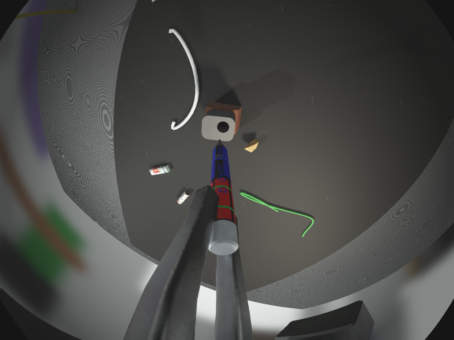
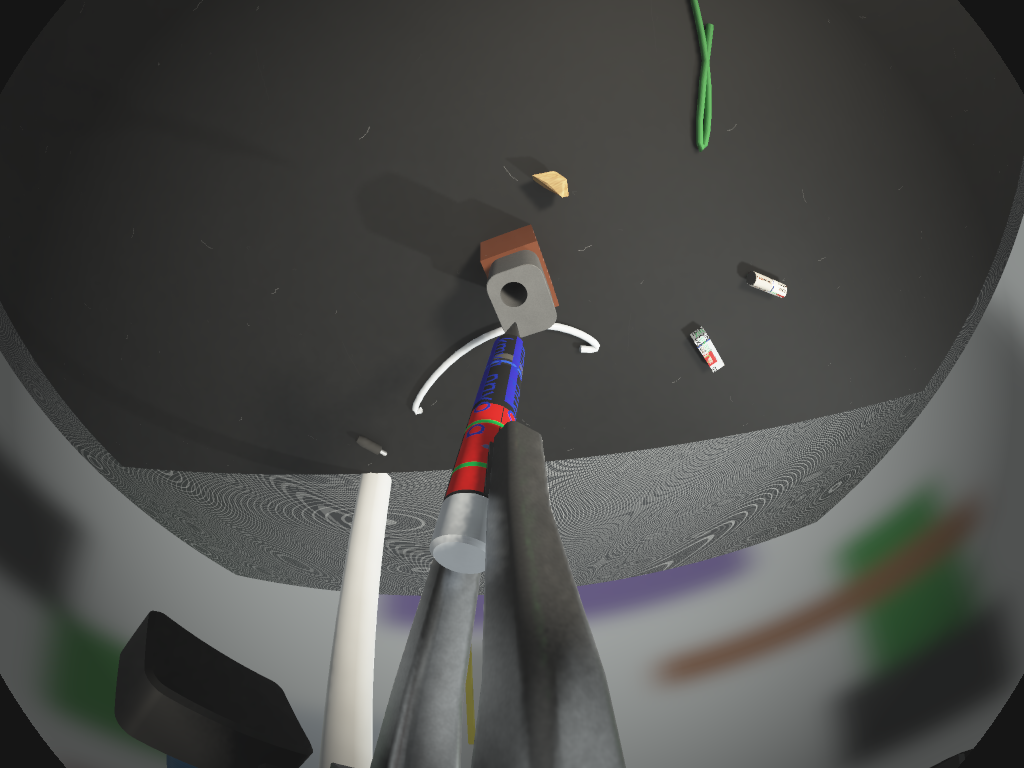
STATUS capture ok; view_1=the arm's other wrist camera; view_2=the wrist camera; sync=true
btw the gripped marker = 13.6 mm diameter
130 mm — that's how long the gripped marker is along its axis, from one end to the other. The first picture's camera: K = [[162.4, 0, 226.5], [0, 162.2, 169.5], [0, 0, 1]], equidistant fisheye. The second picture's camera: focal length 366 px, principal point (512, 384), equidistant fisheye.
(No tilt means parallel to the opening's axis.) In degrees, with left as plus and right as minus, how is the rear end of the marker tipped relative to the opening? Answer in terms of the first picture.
-6°
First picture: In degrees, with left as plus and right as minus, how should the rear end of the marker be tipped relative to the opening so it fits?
+6°
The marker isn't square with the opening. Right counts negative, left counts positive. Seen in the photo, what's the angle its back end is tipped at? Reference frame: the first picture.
-6°
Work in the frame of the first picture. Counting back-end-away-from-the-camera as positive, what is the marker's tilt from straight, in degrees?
-4 degrees
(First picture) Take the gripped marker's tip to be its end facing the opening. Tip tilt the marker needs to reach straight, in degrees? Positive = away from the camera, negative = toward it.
-4°
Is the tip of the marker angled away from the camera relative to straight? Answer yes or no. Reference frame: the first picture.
yes
